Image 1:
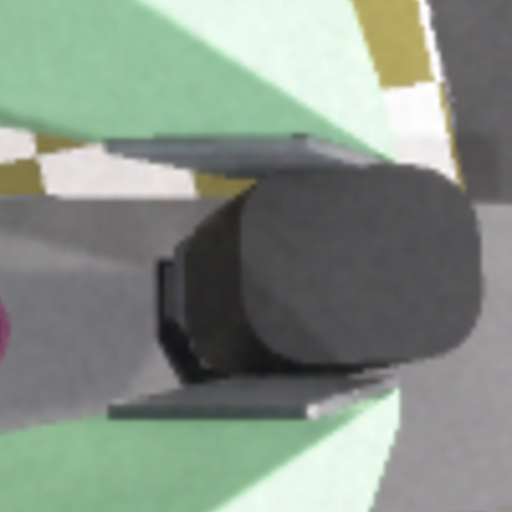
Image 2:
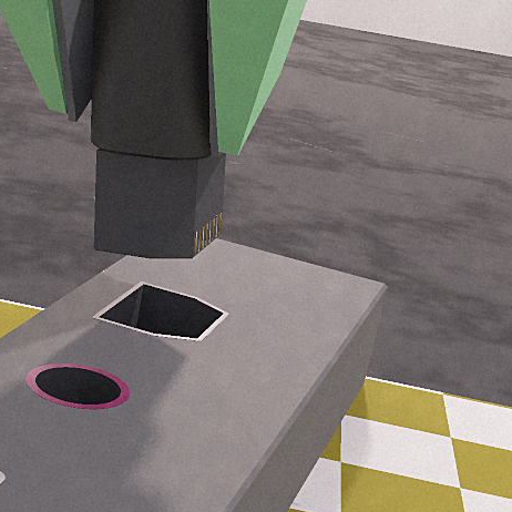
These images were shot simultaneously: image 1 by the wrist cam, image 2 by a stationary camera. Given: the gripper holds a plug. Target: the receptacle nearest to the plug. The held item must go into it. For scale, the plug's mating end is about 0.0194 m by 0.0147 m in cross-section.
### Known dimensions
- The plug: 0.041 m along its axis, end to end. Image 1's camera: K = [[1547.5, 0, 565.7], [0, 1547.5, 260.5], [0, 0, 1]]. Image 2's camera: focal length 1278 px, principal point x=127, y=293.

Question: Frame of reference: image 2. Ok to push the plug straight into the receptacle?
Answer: No. Swing the plug's back end 7 deg right, pivoting on its tip. Shift the plug 2.6 mm right and 0.7 mm away from the camera. Then slide it straight in.
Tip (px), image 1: x=258, y=306
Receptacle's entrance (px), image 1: x=241, y=322
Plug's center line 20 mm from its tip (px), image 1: x=304, y=287
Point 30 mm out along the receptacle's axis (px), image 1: x=318, y=329
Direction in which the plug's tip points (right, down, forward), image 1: [-0.43, 0.13, 0.89]
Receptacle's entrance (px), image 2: x=166, y=312
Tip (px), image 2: x=162, y=240
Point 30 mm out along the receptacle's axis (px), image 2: x=199, y=129
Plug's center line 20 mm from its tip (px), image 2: x=168, y=112
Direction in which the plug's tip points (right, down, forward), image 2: [-0.04, 0.94, 0.33]
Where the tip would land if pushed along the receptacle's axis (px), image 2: x=149, y=311
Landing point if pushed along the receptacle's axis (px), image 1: x=230, y=304
